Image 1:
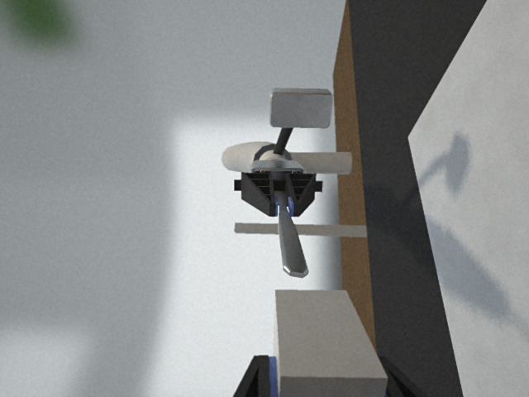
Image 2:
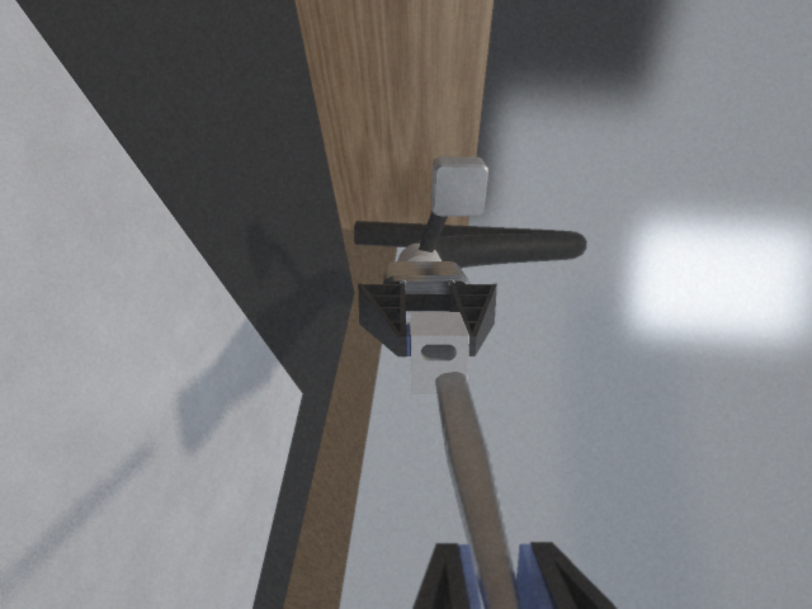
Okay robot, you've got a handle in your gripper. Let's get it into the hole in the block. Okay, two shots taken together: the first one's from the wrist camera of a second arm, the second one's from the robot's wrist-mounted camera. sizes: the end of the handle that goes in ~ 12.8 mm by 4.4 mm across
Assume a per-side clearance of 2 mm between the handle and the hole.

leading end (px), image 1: [296, 274]
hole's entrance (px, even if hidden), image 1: [310, 308]
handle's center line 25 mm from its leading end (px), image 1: [291, 250]
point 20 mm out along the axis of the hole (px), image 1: [303, 279]
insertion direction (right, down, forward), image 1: [0.00, 0.27, -0.96]
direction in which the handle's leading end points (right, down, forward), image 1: [0.00, 0.27, -0.96]
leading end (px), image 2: [449, 375]
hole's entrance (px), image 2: [438, 352]
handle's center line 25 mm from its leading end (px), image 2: [456, 406]
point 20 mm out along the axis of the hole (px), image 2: [442, 371]
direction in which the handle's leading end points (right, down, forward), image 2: [0.00, -0.28, 0.96]
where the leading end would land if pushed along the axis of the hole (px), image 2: [444, 352]
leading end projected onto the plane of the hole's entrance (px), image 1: [303, 308]
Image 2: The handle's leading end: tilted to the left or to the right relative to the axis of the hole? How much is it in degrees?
0°
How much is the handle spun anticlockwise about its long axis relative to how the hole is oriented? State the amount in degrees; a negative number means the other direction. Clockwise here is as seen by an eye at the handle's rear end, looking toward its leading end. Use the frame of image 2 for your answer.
10
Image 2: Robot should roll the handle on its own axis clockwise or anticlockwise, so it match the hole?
clockwise
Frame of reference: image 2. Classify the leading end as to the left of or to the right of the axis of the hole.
right
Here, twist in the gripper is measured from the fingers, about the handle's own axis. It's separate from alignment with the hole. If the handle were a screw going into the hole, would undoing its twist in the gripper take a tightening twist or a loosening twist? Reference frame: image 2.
It would take a tightening twist of 10 degrees.
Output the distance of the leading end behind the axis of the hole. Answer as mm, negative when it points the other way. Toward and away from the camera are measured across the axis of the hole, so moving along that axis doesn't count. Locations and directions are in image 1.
-0.7
